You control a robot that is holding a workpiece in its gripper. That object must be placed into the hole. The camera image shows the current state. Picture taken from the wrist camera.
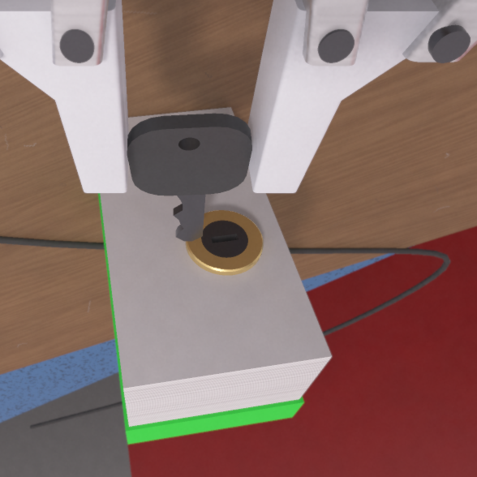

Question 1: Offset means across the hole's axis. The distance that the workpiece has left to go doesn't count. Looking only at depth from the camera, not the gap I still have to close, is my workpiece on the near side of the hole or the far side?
It's on the near side.
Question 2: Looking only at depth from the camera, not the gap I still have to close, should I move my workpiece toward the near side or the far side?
Toward the far side.
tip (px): (188, 238)
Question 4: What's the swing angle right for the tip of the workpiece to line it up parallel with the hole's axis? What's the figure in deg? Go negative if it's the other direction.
-1.4
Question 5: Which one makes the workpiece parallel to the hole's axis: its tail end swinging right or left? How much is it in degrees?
right, 1.4°
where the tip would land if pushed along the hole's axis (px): (187, 248)
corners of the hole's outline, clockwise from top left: (210, 237), (236, 234), (238, 239), (212, 243)
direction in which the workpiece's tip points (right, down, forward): [0.07, 0.40, 0.91]
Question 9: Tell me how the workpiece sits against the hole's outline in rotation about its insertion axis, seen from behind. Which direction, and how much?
Clockwise, 8.9 degrees
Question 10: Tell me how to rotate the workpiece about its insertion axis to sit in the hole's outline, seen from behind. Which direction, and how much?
Counterclockwise, 8.9 degrees
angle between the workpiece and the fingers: 13.5°
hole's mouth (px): (224, 238)
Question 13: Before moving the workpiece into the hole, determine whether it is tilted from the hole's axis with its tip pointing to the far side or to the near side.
far side
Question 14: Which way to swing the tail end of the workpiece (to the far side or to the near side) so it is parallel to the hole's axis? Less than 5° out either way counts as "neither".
far side
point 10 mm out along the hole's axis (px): (229, 216)
